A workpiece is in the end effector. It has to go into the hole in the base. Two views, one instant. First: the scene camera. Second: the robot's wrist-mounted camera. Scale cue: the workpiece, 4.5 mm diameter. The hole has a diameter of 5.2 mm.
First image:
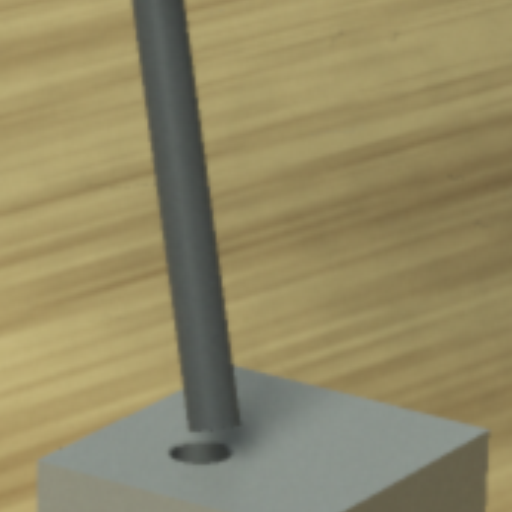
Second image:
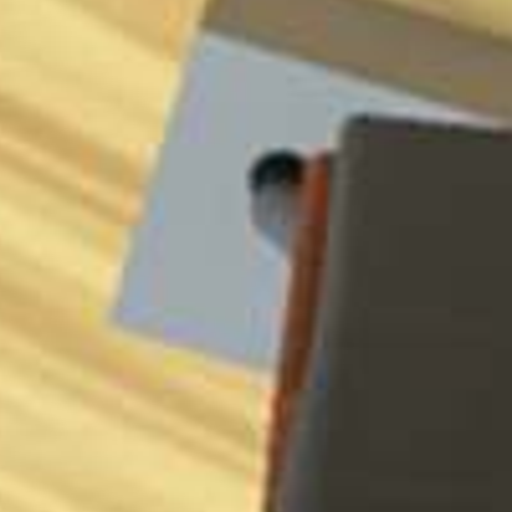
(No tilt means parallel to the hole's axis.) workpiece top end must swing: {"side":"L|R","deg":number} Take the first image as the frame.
{"side":"R","deg":9}

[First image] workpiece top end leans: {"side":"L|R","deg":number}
{"side":"L","deg":9}

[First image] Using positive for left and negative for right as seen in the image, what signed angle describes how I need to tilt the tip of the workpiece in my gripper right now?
9°

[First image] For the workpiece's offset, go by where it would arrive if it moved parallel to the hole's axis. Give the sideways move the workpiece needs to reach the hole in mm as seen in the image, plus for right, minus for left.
-1 mm

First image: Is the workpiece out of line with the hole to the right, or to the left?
right

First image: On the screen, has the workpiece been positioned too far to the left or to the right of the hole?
It has been positioned too far to the right.

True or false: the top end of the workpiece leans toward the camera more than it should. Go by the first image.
False

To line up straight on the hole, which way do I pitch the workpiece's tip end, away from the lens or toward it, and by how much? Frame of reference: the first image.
Away from the lens, 21°

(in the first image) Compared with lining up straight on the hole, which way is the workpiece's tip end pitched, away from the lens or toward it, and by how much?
Toward the lens, 21°
